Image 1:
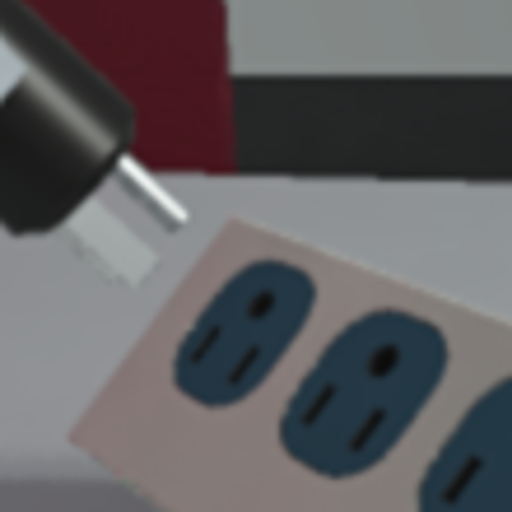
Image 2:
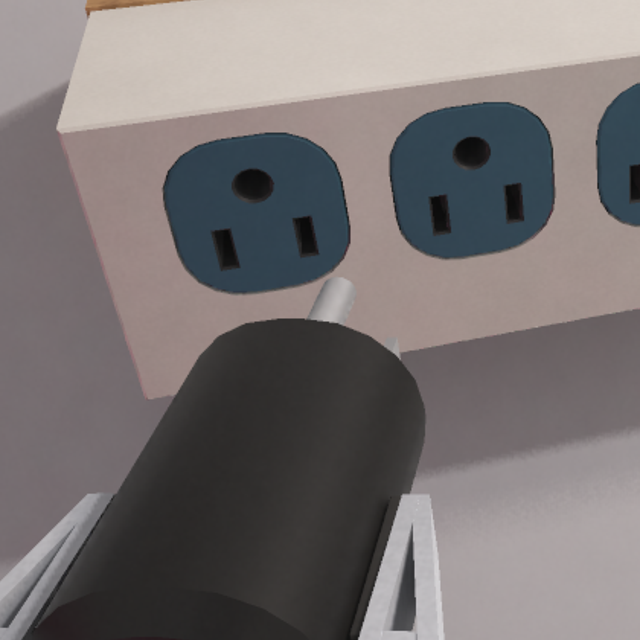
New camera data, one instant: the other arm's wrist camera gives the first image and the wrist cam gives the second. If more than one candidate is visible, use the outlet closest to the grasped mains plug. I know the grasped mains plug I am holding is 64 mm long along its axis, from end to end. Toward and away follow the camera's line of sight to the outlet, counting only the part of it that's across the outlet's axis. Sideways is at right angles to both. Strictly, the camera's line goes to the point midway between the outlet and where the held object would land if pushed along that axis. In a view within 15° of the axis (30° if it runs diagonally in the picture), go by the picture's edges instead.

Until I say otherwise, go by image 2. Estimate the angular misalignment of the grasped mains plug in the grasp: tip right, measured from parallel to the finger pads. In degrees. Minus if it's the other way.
0

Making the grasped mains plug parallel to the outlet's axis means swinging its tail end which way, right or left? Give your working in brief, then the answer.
Tip at [346, 324]
50 mm back along its center line: [226, 603]
If it were straight, that would be at [381, 610]
The difference has a component of 154.1 px left
At about 10.12 px/mm, that's 154.1 / 10.12 = 15.2 mm
Its tail end leans asin(15.2 / 50) = 18° that way, so its tip points right
=> right

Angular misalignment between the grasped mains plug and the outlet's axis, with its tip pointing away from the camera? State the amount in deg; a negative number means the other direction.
2

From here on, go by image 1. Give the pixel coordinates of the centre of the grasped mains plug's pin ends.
[157, 250]

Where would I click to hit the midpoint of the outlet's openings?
[241, 331]

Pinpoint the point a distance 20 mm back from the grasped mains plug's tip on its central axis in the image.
[68, 167]

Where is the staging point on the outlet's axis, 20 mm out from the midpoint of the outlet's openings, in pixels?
[168, 268]

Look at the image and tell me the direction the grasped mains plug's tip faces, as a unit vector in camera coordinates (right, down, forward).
[0.73, 0.67, 0.13]

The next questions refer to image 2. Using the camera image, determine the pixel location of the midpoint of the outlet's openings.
[260, 217]

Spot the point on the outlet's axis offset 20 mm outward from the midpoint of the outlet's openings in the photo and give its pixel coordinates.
[261, 288]

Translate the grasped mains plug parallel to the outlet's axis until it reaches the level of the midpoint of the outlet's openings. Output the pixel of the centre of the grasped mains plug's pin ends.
[332, 210]

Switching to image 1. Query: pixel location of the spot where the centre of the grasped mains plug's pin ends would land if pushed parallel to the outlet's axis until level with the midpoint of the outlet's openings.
[274, 353]

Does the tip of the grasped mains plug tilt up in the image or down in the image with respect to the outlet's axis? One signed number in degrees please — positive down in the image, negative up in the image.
1

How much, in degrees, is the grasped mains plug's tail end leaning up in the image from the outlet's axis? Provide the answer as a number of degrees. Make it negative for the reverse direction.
1
